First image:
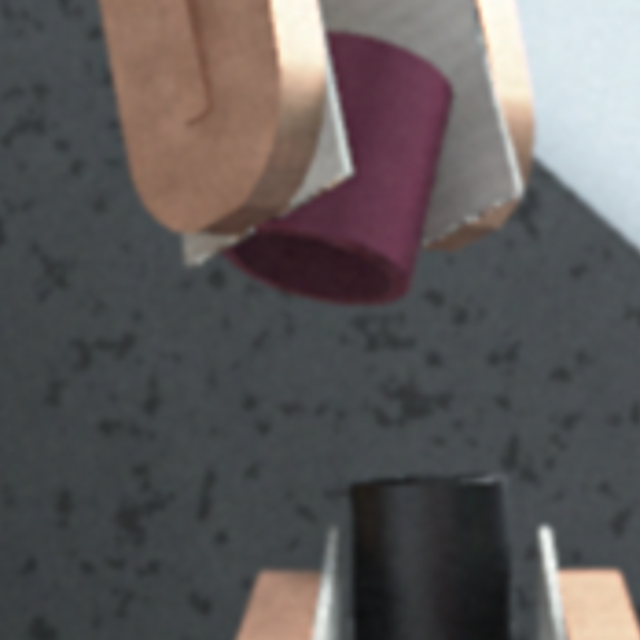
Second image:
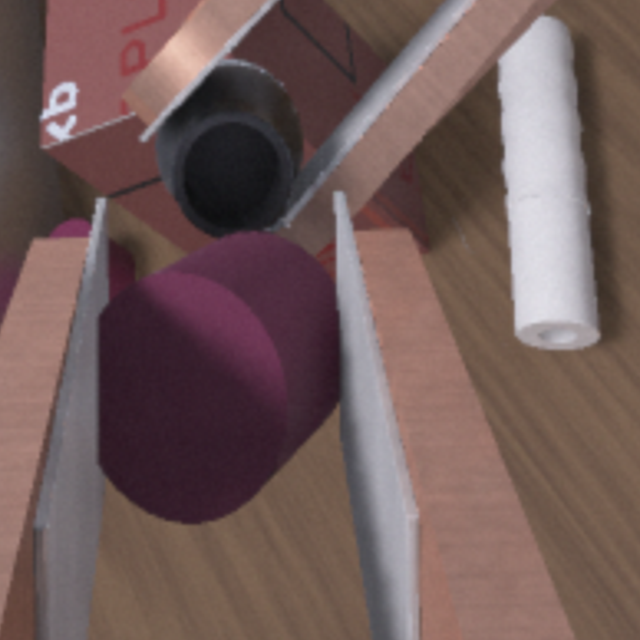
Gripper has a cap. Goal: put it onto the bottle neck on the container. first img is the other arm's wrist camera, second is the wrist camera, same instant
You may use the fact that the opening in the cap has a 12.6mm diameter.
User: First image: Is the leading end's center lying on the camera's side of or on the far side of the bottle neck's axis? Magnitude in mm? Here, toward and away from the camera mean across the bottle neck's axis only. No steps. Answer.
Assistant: Far side, 6.2 mm

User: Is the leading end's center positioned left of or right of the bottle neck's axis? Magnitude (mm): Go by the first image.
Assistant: Left, 8.3 mm

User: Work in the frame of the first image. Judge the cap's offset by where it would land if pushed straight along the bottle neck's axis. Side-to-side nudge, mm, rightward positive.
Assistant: 8.3 mm

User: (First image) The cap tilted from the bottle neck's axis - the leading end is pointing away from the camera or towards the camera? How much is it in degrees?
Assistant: Towards, 15°

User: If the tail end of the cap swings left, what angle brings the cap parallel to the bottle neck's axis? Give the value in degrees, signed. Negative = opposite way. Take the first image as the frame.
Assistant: 14

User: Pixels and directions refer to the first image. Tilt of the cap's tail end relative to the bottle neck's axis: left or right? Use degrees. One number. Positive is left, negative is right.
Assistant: -14

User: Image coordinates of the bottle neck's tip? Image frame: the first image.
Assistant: (428, 478)

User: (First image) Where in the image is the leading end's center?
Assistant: (312, 268)

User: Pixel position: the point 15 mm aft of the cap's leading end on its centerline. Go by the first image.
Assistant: (357, 97)

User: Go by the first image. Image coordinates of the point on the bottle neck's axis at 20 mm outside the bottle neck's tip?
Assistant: (419, 194)

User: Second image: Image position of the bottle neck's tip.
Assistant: (232, 175)

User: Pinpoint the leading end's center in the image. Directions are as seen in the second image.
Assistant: (259, 336)

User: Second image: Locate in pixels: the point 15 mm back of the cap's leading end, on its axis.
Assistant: (189, 388)

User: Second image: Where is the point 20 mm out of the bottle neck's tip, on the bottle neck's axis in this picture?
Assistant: (234, 207)

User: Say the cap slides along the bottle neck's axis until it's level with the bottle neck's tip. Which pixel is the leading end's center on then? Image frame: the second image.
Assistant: (254, 296)

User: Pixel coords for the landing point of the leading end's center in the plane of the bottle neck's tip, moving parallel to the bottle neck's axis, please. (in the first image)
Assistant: (314, 479)
